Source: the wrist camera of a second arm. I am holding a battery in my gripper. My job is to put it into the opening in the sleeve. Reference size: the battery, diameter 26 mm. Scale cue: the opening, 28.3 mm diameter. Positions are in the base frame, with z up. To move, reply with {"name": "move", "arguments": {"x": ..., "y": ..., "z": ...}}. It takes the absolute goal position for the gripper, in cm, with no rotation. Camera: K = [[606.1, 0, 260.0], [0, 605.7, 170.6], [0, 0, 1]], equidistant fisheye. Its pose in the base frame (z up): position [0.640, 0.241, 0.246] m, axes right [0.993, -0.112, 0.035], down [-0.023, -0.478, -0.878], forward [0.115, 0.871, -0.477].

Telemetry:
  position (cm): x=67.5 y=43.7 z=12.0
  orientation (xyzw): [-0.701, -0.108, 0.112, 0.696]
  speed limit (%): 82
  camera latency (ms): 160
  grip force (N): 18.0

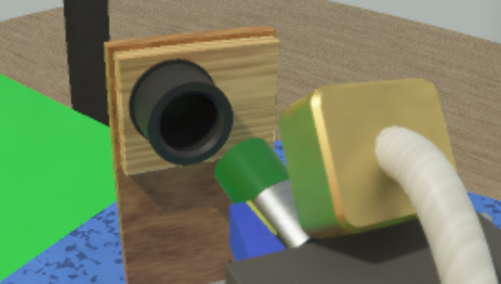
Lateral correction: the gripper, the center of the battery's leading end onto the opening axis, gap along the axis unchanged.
{"name": "move", "arguments": {"x": 66.5, "y": 43.4, "z": 12.4}}
